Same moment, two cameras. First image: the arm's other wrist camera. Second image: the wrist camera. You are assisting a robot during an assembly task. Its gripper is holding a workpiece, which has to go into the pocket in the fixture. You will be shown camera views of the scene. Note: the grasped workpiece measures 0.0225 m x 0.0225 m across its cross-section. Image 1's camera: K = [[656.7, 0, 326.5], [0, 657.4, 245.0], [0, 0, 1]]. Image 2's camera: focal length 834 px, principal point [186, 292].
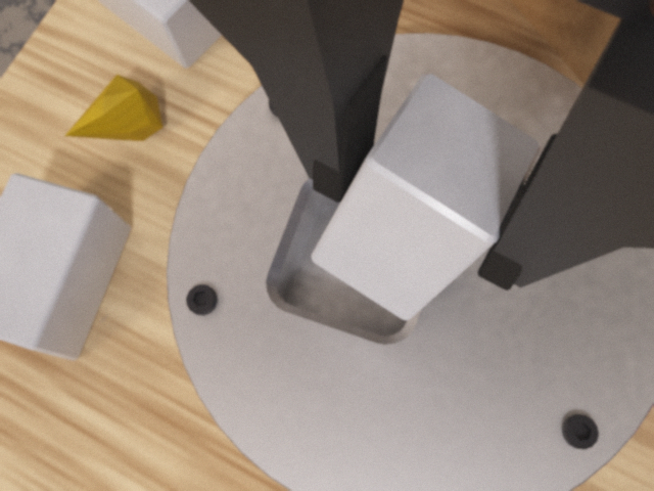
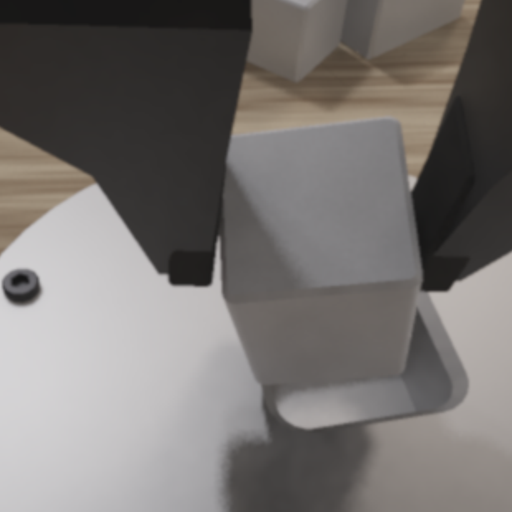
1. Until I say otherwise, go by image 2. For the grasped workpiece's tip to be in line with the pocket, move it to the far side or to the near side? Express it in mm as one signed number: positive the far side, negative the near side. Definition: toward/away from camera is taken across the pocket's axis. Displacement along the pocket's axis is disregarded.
3

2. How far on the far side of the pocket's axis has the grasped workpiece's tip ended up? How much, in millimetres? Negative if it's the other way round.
-3

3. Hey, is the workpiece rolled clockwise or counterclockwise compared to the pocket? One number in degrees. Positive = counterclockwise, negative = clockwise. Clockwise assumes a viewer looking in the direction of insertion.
-10.9

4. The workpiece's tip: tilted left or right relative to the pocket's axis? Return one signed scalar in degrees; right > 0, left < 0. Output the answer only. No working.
5.5

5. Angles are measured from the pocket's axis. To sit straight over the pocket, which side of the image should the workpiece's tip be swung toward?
Left

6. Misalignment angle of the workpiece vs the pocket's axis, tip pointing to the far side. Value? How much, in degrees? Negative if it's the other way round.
19.8

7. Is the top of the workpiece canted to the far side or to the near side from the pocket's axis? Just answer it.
near side
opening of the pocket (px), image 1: [356, 254]
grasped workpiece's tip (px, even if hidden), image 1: [382, 249]
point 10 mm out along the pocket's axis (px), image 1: [355, 240]
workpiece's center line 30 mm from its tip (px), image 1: [444, 170]
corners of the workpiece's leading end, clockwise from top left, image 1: [362, 185], [447, 239], [405, 319], [313, 259]
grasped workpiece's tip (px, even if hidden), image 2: [323, 312]
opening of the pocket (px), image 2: [348, 336]
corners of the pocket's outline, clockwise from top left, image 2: [242, 282], [401, 260], [465, 397], [285, 426]
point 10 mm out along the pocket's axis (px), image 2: [358, 298]
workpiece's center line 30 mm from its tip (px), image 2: [314, 226]
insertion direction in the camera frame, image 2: [-0.01, 0.64, 0.77]
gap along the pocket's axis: 8 mm
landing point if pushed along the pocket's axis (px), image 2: [315, 344]
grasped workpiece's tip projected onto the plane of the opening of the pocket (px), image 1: [382, 260]

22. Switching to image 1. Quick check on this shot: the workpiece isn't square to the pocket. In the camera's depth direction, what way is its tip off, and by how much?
Toward the camera, 9.7°

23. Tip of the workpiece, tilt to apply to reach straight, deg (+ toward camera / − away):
-9.7°
